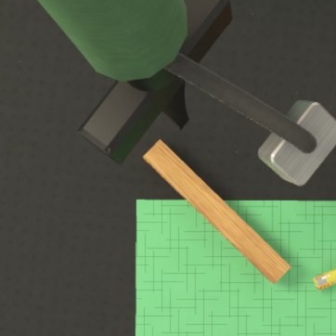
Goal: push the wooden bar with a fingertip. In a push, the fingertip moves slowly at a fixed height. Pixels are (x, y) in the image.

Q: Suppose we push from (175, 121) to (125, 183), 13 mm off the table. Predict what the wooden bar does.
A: It slides, and turns counterclockwise by about 25° (seen from above).
